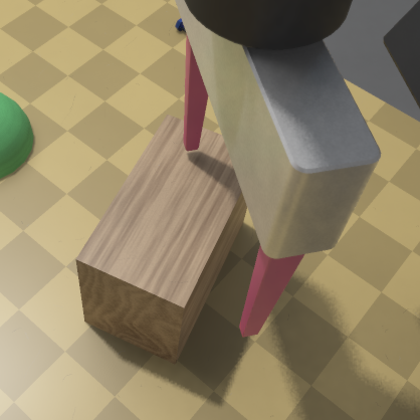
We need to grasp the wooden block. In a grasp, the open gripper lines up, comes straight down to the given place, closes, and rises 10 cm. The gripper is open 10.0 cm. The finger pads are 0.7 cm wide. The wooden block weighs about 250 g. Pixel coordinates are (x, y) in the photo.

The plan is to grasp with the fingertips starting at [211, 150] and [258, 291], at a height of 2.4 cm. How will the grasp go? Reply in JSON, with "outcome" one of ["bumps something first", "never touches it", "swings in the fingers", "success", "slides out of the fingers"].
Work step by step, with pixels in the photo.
Way in: clear.
The fingers overlap it by 4.8 cm from their tips.
They meet a corner or a slope.
That's too steep for friction to hold.
Answer: {"outcome": "slides out of the fingers"}
